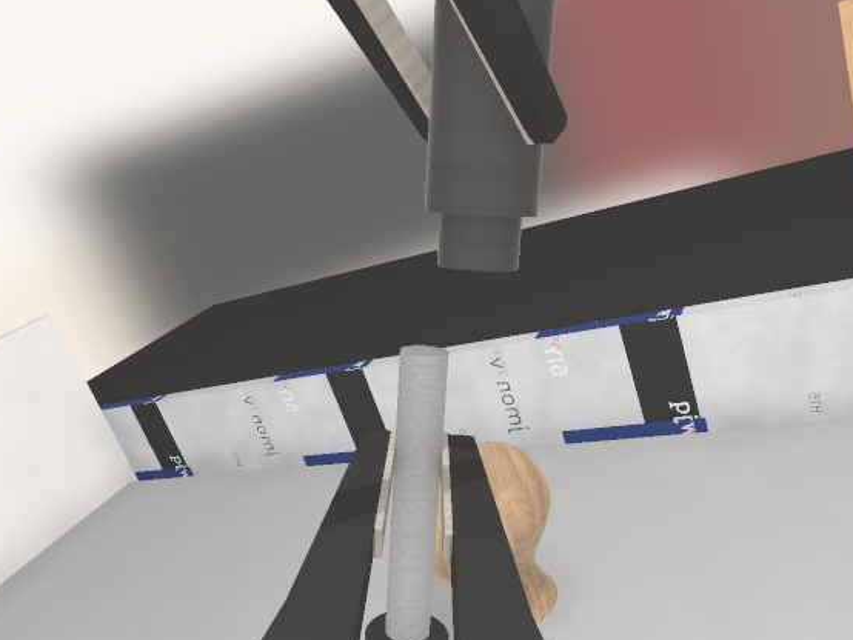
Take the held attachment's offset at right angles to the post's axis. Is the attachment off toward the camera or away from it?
away
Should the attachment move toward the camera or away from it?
toward
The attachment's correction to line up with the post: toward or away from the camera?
Toward
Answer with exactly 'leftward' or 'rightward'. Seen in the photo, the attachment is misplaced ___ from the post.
rightward
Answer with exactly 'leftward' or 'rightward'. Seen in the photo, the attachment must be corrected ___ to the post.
leftward
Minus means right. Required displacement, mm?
8.0 mm
